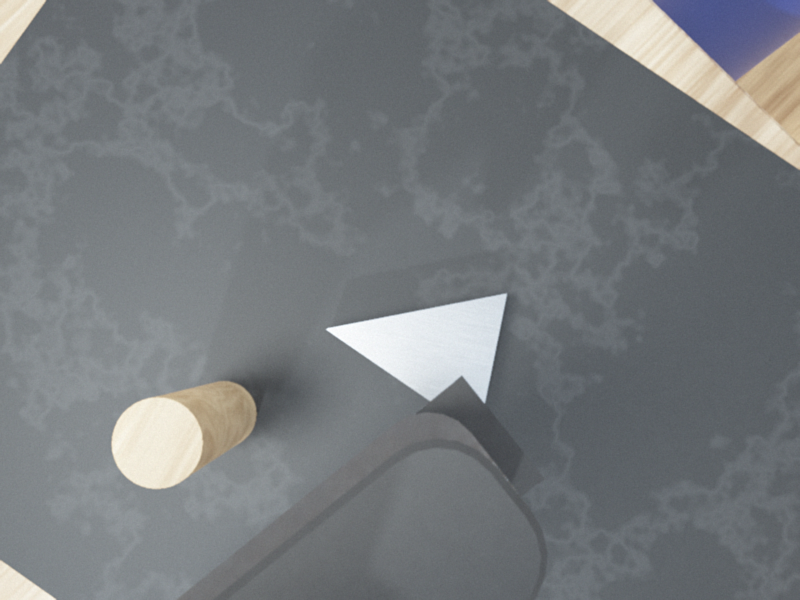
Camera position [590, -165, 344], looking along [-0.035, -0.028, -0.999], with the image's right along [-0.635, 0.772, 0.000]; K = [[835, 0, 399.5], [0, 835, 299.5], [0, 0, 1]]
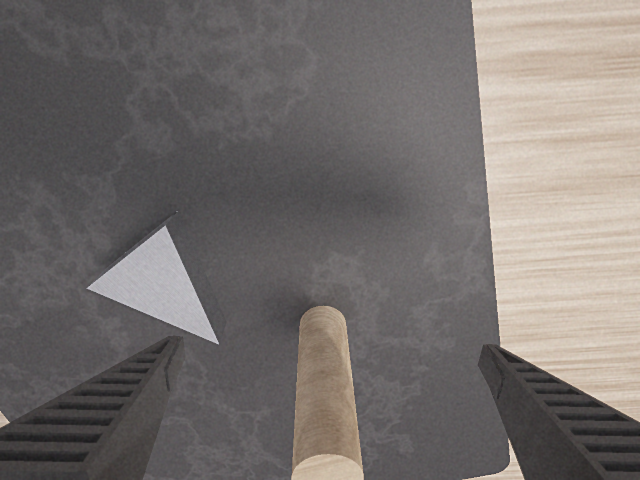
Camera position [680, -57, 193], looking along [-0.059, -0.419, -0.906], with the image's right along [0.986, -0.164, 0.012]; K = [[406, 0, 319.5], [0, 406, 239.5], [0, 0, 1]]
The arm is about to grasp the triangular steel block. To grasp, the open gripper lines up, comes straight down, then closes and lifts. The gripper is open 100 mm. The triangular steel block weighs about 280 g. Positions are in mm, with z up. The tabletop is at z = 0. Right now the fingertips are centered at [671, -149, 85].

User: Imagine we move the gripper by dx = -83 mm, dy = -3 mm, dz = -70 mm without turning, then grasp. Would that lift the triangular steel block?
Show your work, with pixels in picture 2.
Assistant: Open fingertips: [68, 282] and [266, 288]
Their height above the table: 15 mm
Way in: clear.
The fingers overlap it by 5 mm from their tips.
Width at the pads: 54 mm
Once gripped, the pads press on it about 10° from head-on.
Weight: about 280 g
Center of mass: [165, 278], 8 mm horizontally from the middle of where it's gripped
The pads can hold that.
Answer: Yes.
